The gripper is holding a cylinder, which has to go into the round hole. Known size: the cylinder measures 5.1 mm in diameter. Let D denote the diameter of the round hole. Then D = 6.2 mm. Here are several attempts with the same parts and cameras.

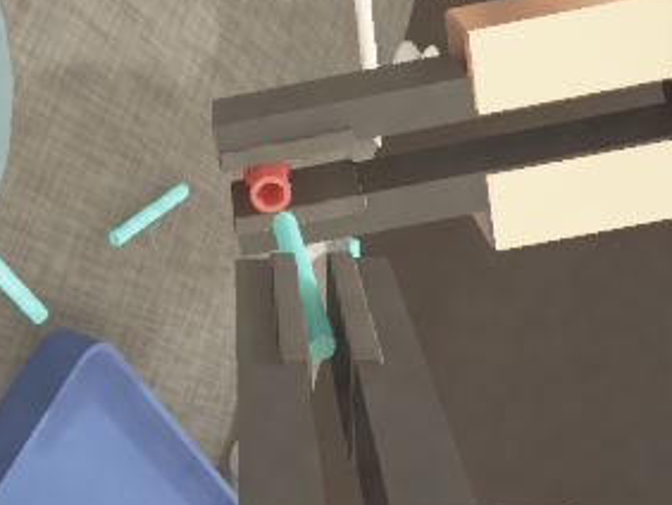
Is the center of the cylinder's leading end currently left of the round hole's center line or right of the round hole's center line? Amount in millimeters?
Right, 2 mm

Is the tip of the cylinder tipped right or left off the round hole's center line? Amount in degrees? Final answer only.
Left, 3 deg

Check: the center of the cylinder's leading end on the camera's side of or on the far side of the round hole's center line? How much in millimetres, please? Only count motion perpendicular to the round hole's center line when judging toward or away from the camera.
Far side, 2 mm
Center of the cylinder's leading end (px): (283, 222)

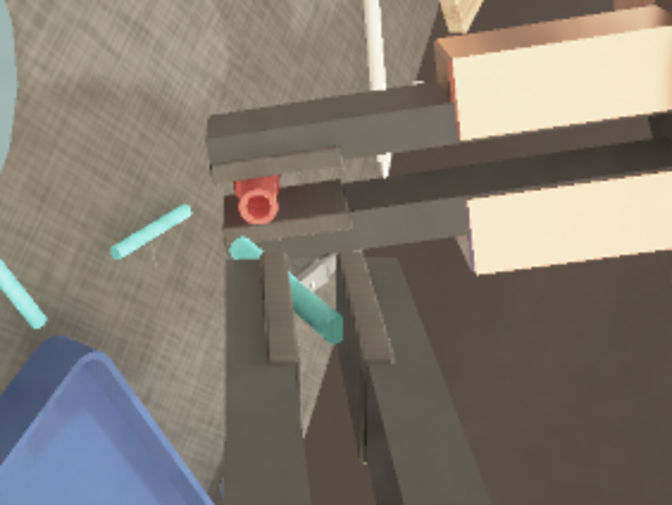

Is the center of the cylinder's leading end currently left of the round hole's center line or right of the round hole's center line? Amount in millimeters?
Left, 5 mm

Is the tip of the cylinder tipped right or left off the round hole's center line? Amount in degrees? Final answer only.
Left, 25 deg

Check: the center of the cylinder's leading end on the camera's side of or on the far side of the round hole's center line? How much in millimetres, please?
0 mm
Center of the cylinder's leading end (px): (240, 248)

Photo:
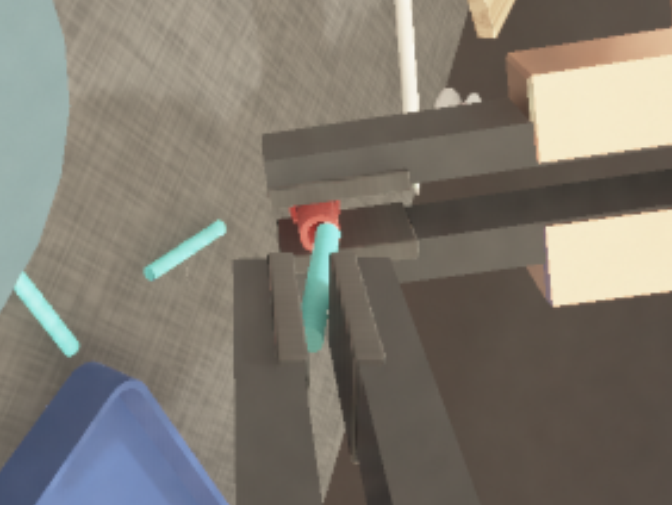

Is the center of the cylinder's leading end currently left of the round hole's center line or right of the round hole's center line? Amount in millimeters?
Right, 2 mm

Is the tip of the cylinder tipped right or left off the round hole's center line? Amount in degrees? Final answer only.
Right, 11 deg

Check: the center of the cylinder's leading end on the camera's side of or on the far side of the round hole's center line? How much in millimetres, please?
Camera's side, 2 mm
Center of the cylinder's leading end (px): (327, 233)

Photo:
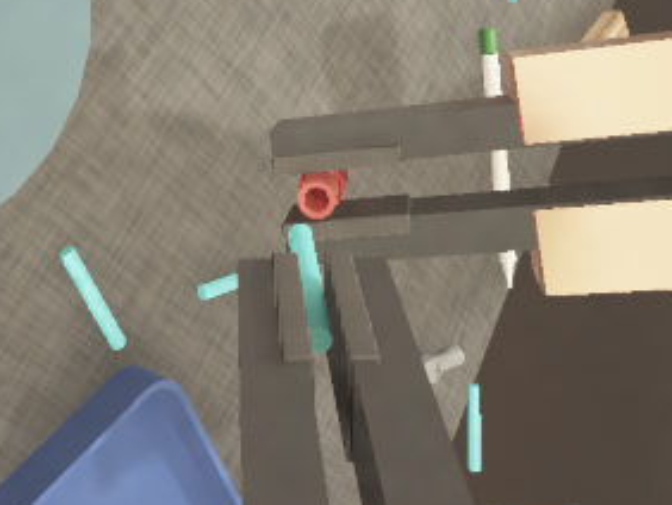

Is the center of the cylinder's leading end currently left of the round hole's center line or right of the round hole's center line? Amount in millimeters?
Left, 1 mm

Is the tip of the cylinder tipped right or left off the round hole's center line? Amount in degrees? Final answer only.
Left, 14 deg

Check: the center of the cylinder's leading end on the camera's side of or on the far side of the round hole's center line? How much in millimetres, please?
Far side, 2 mm
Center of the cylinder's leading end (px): (299, 233)

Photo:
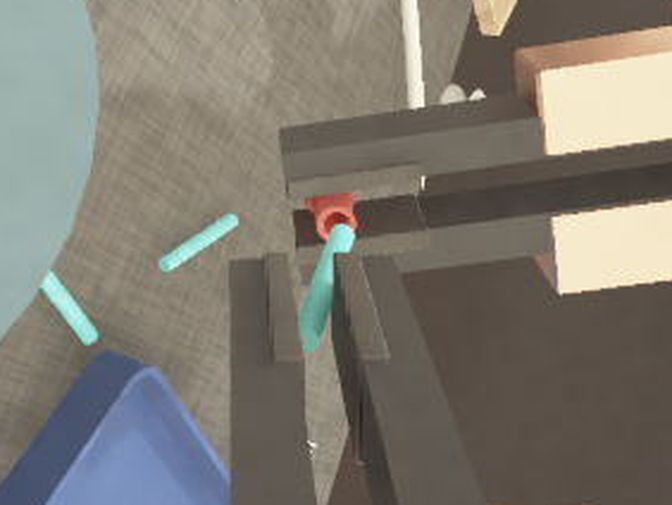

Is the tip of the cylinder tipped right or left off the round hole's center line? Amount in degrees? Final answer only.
Right, 17 deg

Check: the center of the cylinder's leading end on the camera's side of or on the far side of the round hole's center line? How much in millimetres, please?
Camera's side, 3 mm
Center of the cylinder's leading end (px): (342, 234)

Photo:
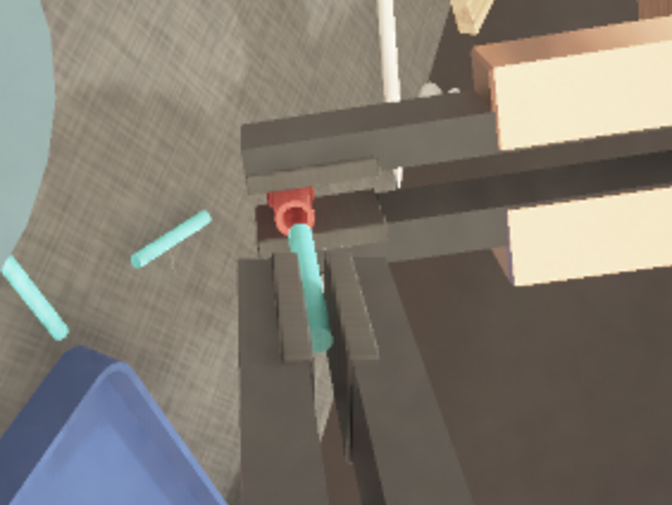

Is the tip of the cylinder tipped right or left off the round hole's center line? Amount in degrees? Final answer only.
0 deg

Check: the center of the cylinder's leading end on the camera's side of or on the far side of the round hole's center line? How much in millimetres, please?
Camera's side, 3 mm
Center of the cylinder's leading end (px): (299, 233)

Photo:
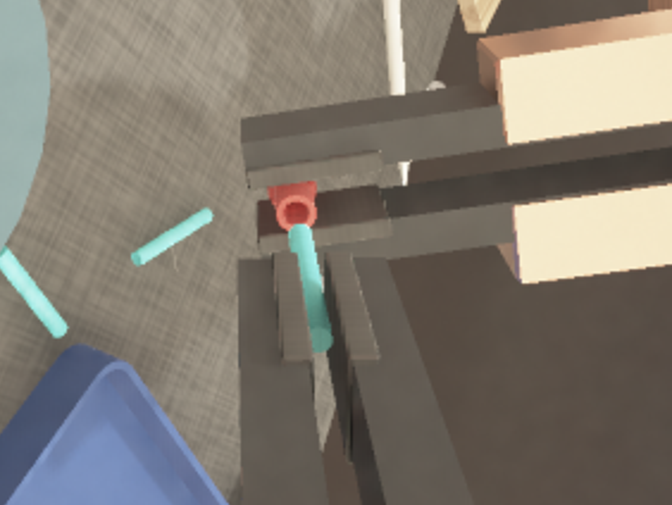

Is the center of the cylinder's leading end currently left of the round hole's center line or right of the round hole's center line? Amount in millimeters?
0 mm

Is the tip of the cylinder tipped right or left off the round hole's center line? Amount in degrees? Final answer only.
0 deg

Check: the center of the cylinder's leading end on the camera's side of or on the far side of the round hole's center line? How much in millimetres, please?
0 mm
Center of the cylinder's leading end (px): (299, 233)

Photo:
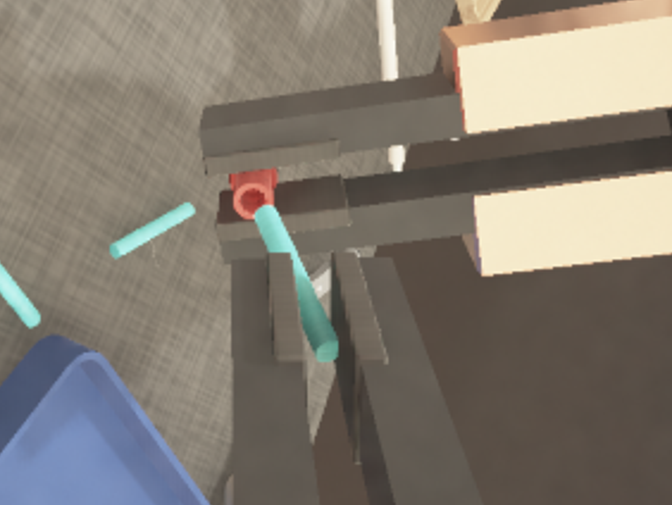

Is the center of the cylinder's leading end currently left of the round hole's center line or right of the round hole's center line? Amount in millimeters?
Right, 3 mm

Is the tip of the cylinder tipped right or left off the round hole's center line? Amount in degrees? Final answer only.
Left, 16 deg

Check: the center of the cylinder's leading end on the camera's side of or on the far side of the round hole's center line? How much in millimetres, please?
Camera's side, 2 mm
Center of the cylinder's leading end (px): (265, 214)
